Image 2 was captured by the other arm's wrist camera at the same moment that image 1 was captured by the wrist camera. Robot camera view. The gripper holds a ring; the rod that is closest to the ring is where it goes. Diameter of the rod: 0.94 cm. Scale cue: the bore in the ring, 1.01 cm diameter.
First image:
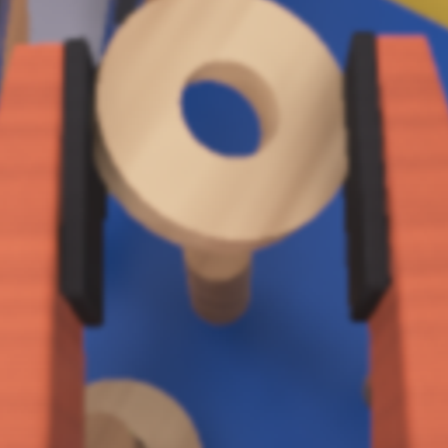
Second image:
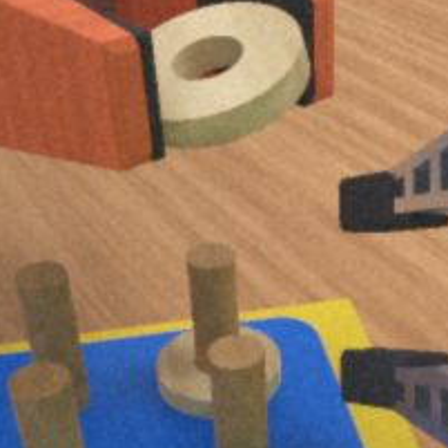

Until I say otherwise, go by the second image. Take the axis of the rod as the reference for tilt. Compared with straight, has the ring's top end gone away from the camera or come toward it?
Toward

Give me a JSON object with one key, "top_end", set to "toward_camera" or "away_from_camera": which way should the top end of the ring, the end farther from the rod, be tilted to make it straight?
{"top_end": "away_from_camera"}

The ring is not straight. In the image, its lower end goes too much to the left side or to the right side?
right
